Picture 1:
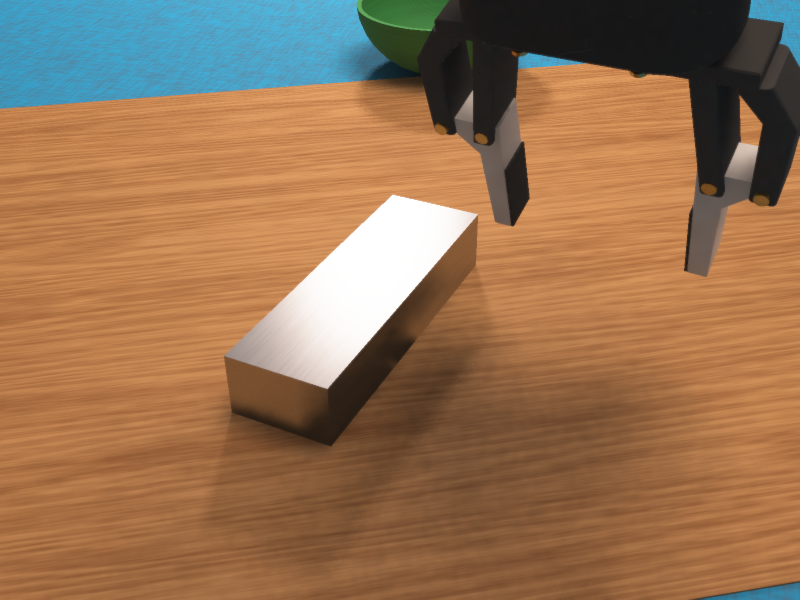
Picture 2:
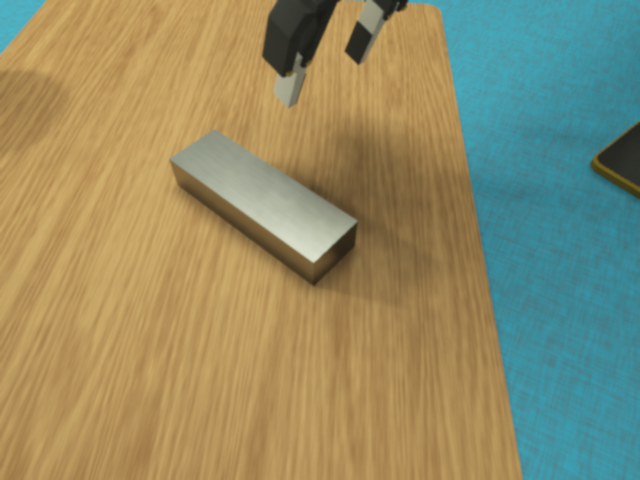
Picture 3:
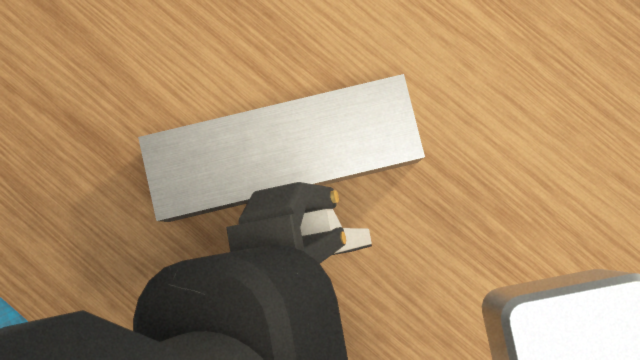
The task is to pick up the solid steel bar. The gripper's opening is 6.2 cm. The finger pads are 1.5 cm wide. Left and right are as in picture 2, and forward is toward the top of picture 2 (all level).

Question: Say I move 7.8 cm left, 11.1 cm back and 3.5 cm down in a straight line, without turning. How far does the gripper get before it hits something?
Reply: About 11.2 cm
